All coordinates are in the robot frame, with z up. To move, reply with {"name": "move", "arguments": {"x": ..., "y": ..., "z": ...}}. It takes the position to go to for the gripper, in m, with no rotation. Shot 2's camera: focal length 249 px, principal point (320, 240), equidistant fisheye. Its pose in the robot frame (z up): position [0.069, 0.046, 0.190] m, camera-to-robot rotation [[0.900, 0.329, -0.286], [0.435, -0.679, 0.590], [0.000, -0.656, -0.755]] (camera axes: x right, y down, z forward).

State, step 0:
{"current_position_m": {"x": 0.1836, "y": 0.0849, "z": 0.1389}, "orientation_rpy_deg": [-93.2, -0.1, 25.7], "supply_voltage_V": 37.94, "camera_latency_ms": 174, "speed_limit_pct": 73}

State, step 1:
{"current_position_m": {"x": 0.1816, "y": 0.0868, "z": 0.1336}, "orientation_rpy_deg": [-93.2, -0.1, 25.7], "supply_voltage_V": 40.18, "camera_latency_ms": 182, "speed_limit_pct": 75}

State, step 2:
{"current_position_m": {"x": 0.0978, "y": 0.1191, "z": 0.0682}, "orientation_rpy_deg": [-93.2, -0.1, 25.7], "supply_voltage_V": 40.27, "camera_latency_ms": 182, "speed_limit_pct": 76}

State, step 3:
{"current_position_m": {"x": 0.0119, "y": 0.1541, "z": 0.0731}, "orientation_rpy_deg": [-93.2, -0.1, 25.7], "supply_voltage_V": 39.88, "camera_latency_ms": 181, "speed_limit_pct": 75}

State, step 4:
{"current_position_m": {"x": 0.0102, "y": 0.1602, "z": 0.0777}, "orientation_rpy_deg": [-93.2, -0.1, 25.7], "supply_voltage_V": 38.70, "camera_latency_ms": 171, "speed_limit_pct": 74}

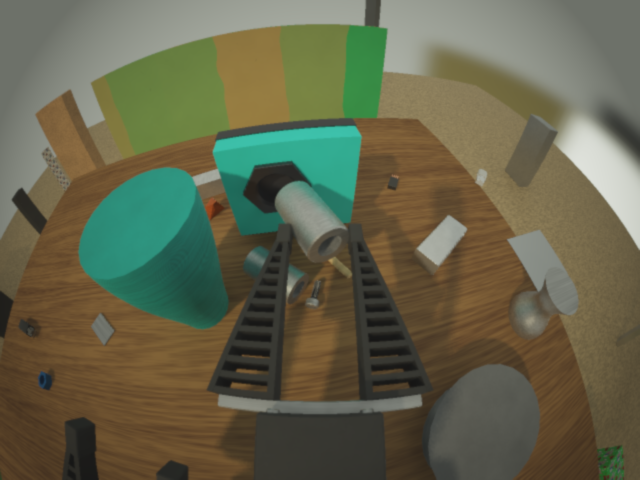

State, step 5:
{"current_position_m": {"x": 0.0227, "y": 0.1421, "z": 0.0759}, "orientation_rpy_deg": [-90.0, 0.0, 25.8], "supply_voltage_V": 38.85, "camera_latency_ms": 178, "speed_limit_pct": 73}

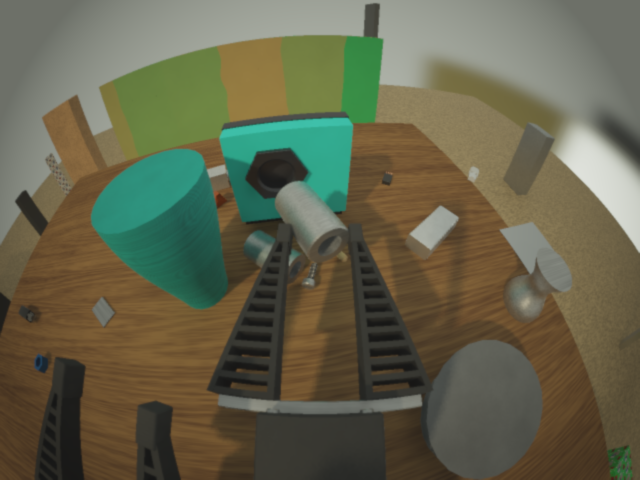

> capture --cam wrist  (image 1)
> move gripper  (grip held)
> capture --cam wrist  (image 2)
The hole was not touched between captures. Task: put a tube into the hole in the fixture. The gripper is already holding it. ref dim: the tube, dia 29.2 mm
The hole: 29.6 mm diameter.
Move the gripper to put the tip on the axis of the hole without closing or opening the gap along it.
{"name": "move", "arguments": {"x": 0.0126, "y": 0.1352, "z": 0.0719}}
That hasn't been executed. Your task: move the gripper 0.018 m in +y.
{"name": "move", "arguments": {"x": 0.0227, "y": 0.1601, "z": 0.0759}}
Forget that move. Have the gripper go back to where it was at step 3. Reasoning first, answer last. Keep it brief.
Now at {"x": 0.0227, "y": 0.1421, "z": 0.0759}
Move by {"x": -0.0108, "y": 0.0120, "z": -0.0028}
x: 0.0227 - 0.0108 = 0.0119
y: 0.1421 + 0.0120 = 0.1541
z: 0.0759 - 0.0028 = 0.0731
Answer: {"name": "move", "arguments": {"x": 0.0119, "y": 0.1541, "z": 0.0731}}
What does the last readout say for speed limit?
73%
